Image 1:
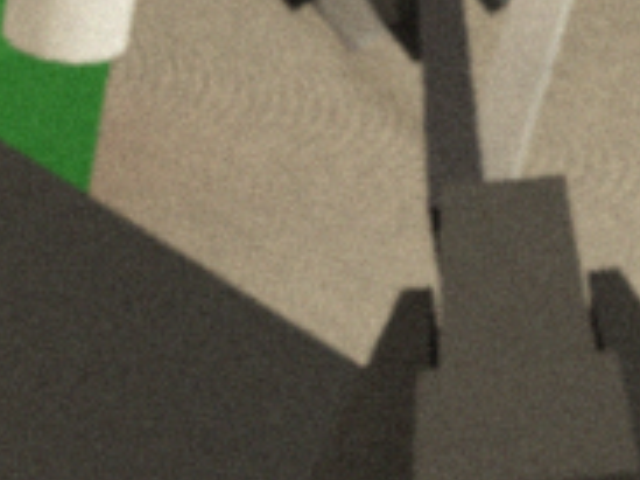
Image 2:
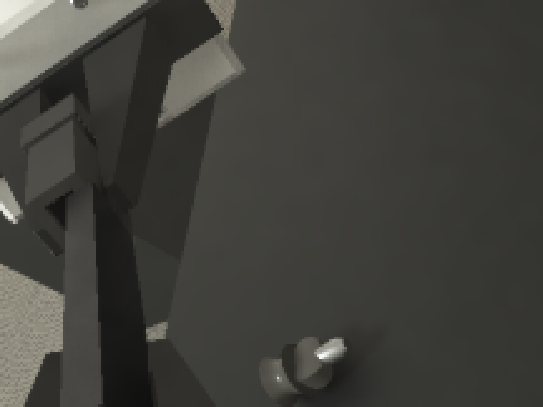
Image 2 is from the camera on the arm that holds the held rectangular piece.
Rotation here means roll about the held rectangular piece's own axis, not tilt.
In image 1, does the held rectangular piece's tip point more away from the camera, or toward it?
Toward
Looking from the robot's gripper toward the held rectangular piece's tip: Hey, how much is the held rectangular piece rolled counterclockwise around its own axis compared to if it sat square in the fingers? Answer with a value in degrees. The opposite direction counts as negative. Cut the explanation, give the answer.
28
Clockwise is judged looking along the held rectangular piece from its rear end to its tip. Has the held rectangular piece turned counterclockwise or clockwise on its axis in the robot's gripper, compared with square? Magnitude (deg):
28 degrees counterclockwise
